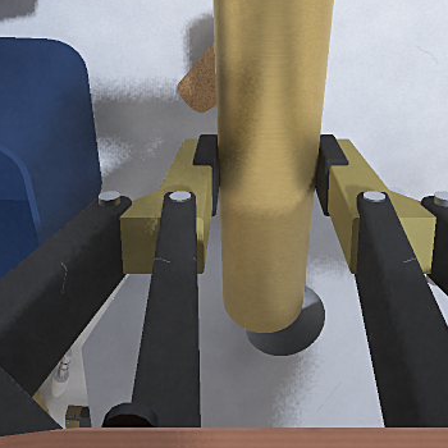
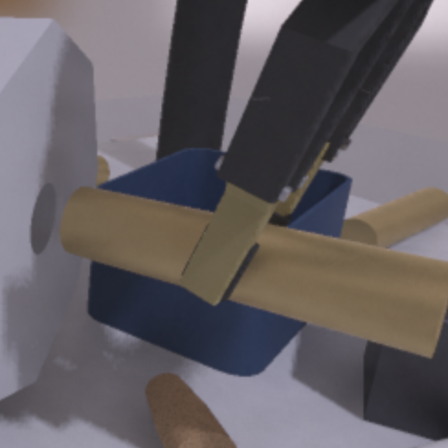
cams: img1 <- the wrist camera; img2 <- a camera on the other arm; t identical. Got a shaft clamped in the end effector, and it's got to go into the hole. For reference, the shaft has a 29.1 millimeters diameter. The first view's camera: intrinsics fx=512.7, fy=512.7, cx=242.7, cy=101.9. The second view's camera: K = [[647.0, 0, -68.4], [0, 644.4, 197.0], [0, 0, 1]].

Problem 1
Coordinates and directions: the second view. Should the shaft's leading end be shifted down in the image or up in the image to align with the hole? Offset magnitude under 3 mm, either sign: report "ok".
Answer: ok
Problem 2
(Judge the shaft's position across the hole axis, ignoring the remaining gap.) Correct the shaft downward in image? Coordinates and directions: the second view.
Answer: Yes
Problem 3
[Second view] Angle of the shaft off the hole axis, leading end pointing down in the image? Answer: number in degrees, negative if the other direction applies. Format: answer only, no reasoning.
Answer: -4
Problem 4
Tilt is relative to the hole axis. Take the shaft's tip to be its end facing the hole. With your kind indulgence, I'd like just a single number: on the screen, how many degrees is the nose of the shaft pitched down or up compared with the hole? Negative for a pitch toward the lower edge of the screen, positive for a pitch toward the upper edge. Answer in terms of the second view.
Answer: +4°
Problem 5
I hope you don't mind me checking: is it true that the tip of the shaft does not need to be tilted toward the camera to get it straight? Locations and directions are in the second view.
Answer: No
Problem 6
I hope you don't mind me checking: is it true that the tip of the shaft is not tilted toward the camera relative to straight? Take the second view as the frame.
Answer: Yes
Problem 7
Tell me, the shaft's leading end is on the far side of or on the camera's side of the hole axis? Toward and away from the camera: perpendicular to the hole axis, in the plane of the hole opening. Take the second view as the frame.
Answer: Far side
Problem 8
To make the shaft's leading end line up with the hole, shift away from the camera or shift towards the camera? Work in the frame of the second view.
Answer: Towards
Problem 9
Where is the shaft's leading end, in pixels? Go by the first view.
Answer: (263, 296)
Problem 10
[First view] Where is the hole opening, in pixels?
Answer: (283, 316)
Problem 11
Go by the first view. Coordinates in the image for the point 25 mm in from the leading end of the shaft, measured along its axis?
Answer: (264, 249)
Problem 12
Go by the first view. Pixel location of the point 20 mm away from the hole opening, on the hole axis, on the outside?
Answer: (273, 282)
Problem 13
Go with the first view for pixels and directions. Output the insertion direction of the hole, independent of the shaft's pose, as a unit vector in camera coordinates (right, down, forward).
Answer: [0.23, 0.83, 0.51]
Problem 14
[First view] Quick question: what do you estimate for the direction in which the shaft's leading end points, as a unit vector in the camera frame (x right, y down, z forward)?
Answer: [0.00, 0.84, 0.55]
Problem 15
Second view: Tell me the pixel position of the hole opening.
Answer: (43, 218)
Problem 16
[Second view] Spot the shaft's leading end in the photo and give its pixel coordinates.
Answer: (78, 220)
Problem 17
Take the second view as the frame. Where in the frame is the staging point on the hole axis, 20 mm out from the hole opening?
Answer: (90, 227)
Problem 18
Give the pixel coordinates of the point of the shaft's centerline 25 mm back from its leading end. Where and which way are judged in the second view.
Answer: (134, 234)
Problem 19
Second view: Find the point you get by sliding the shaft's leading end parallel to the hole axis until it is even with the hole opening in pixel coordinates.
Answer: (47, 214)
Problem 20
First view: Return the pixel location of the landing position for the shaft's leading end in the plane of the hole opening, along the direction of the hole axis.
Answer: (270, 318)
